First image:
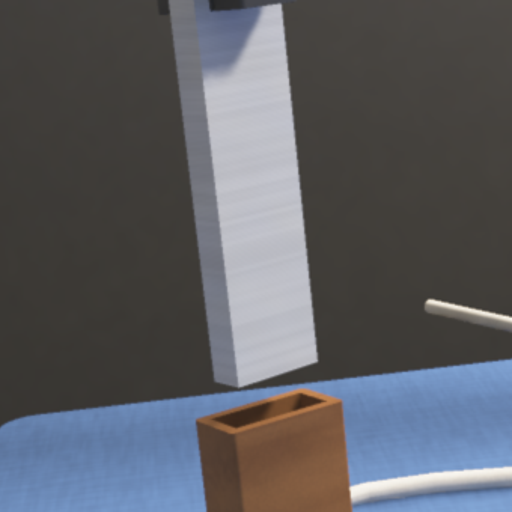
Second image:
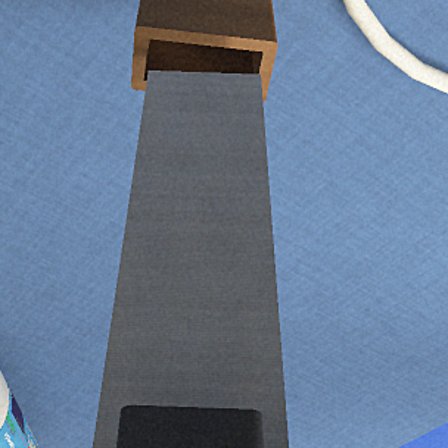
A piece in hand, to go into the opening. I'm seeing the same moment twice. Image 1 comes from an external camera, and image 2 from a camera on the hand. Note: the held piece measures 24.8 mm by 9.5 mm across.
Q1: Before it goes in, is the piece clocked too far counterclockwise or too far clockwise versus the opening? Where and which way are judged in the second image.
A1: counterclockwise
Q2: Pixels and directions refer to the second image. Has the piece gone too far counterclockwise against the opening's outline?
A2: Yes
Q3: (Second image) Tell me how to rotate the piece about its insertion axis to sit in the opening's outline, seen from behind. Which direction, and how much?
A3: Clockwise, 5 degrees
